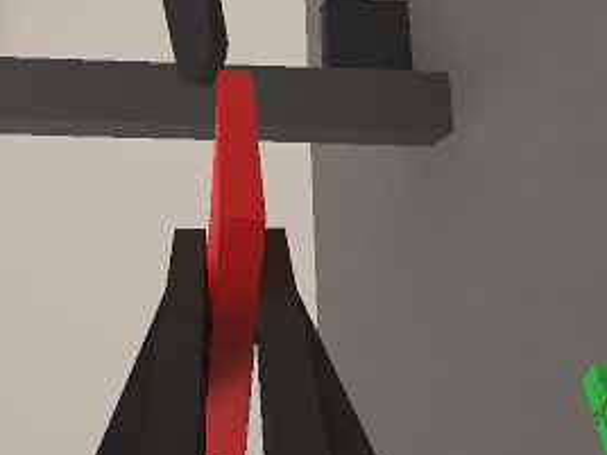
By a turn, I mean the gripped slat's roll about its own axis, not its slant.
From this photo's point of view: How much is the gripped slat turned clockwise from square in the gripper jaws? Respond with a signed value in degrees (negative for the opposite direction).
5
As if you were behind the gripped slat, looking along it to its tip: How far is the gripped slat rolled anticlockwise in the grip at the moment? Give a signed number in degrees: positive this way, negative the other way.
-5
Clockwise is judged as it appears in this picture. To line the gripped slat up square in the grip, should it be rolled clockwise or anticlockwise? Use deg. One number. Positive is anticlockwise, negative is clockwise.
5
